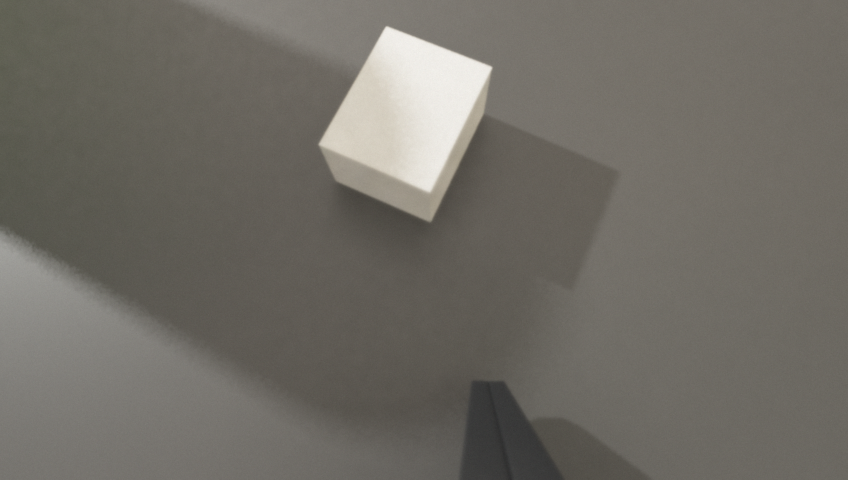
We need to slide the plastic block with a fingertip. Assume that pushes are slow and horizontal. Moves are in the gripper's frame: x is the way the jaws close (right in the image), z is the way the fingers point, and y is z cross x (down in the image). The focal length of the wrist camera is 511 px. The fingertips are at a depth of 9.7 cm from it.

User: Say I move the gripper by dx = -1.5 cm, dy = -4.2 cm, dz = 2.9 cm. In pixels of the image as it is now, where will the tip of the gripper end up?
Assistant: (413, 144)

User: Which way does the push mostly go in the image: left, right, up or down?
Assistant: up

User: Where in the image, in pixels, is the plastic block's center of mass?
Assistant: (409, 127)

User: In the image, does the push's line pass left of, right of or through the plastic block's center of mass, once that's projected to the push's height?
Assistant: Through it

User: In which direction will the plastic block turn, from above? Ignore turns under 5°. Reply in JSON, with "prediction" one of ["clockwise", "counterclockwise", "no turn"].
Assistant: {"prediction": "no turn"}

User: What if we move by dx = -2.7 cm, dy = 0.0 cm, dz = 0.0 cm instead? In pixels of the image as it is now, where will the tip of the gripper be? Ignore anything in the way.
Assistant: (345, 388)

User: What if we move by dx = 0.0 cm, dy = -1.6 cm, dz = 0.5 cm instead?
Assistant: (484, 300)

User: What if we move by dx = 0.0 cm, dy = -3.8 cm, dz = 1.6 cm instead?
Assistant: (485, 172)

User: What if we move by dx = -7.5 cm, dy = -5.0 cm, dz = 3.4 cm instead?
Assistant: (146, 107)
